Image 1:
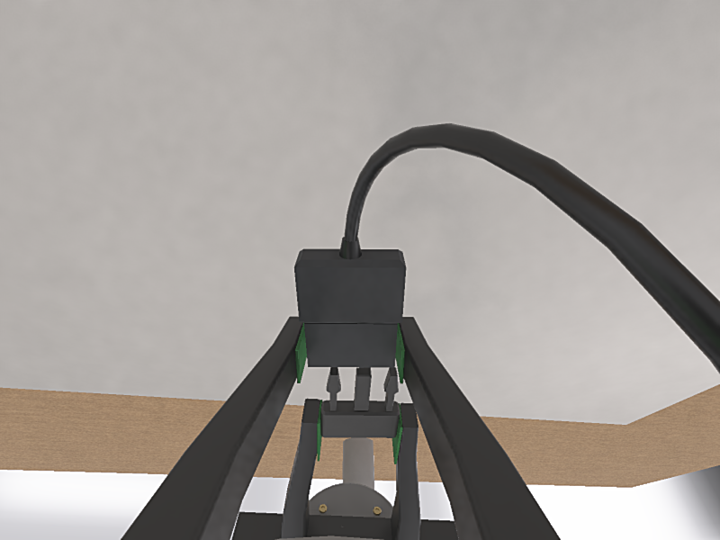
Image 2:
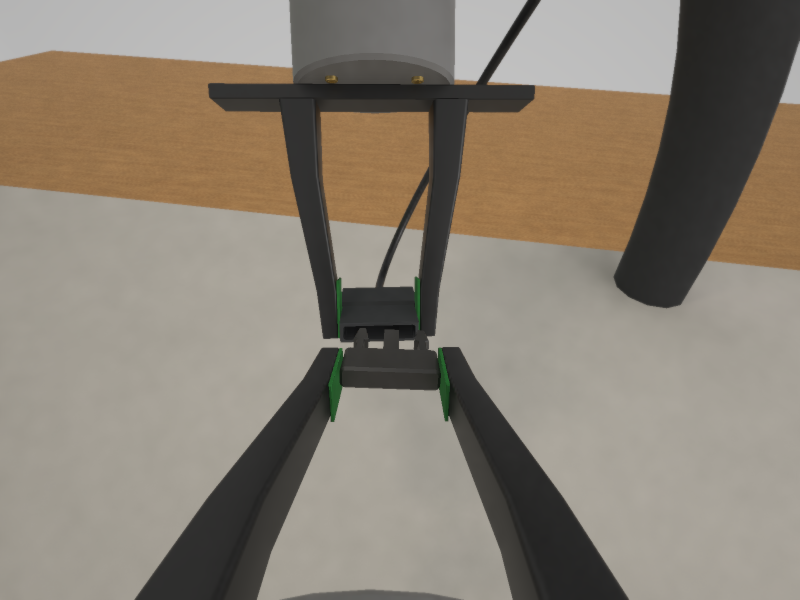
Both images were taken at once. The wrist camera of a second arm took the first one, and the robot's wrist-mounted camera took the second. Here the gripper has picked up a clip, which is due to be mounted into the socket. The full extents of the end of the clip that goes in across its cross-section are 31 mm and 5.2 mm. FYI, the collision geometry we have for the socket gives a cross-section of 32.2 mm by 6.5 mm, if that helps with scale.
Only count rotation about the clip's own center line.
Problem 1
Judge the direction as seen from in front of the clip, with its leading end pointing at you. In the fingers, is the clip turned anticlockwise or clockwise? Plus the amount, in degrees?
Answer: anticlockwise, 2.7 degrees
